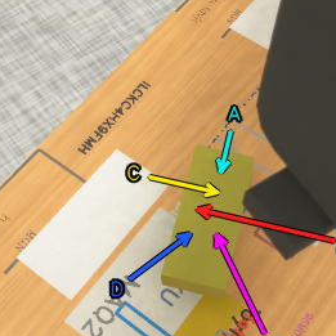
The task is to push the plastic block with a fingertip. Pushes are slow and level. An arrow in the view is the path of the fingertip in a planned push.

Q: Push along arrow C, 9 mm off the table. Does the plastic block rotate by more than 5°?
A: Yes
